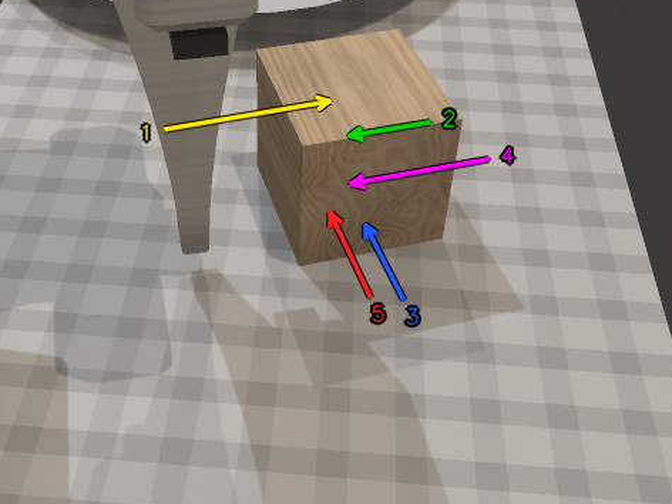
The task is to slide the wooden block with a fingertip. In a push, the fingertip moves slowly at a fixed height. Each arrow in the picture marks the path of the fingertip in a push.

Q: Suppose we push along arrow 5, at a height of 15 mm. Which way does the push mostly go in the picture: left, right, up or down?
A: up

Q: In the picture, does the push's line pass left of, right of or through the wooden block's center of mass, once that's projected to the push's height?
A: Left of it

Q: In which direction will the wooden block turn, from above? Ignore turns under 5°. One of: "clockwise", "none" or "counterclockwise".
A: clockwise
